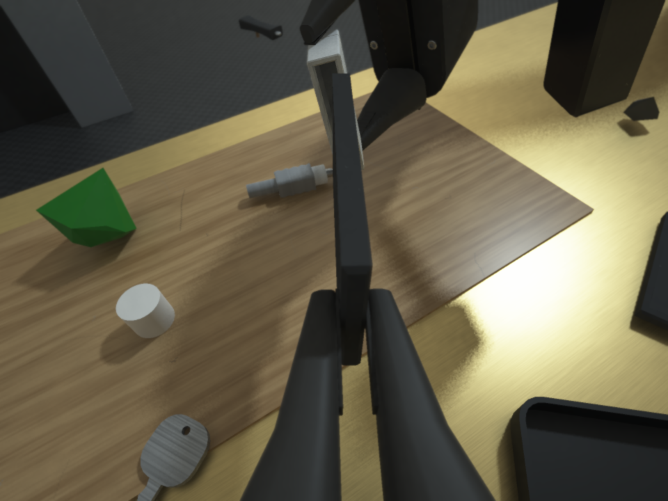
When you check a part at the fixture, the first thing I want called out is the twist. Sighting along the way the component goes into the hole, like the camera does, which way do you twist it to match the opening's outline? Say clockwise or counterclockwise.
counterclockwise
